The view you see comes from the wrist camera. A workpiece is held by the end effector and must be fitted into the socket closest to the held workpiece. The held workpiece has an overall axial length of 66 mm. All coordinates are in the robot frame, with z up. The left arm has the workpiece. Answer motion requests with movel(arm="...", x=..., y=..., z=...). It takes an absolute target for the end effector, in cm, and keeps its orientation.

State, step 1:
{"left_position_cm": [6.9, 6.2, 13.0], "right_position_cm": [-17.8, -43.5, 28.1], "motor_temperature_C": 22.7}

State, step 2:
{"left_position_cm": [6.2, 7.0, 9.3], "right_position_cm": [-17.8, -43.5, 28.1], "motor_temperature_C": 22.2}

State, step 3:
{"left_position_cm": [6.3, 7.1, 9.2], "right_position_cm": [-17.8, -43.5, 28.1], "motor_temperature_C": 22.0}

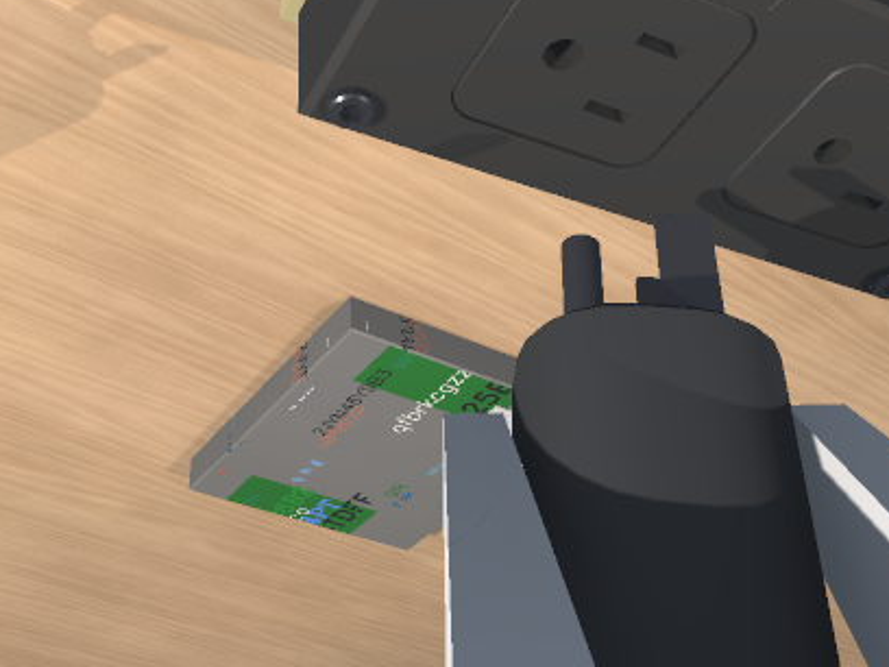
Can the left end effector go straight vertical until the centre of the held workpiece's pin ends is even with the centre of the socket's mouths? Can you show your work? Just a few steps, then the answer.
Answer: Now at [6.3, 7.1, 9.2]
Move by [0.0, 0.0, -2.3]
x: 6.3 + 0.0 = 6.3
y: 7.1 + 0.0 = 7.1
z: 9.2 - 2.3 = 6.9
Answer: movel(arm="left", x=6.3, y=7.1, z=6.9)
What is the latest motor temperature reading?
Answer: 22.0 C
